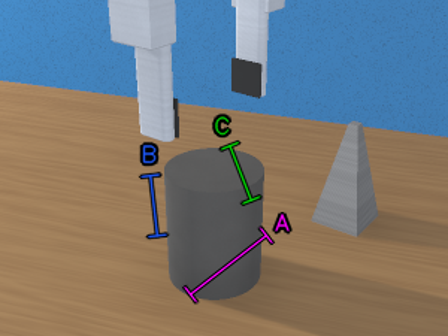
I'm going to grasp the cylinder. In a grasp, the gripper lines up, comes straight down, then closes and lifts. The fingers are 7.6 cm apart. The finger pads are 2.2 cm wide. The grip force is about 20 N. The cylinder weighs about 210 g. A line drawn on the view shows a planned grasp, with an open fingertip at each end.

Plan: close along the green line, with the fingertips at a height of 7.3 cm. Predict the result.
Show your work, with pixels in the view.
Open fingertips: [229, 145] and [251, 200]
Way in: clear.
The fingers overlap it by 0.4 cm from their tips.
Width at the pads: 5.9 cm
Once gripped, the pads press on it about 10° from head-on.
Weight: about 210 g
Center of mass: [214, 222], 1.6 cm horizontally from the middle of where it's gripped
The pads can hold that.
Answer: It's held firmly, and lifts cleanly.
